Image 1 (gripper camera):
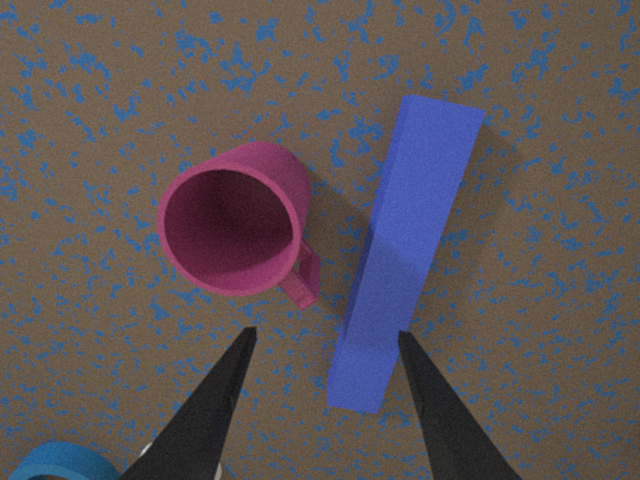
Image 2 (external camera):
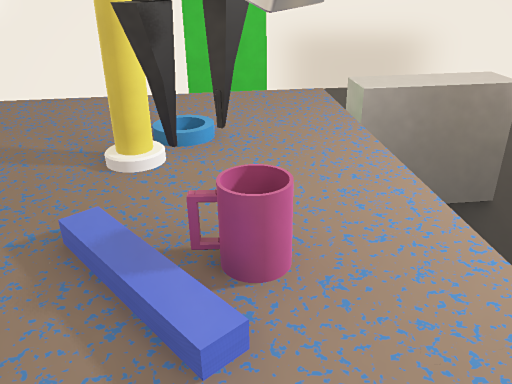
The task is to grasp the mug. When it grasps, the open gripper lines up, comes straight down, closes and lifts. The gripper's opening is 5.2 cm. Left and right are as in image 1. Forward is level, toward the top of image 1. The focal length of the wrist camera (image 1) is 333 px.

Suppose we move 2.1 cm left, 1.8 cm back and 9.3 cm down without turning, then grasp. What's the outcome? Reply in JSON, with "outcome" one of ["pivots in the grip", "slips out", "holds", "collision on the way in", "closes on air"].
{"outcome": "collision on the way in"}
